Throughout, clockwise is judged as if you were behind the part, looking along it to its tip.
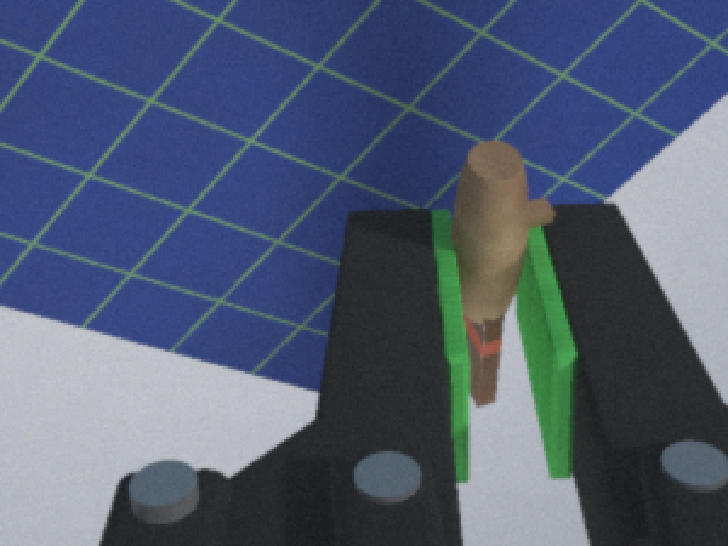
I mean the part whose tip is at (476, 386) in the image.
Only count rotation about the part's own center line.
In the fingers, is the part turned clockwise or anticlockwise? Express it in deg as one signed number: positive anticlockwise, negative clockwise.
19
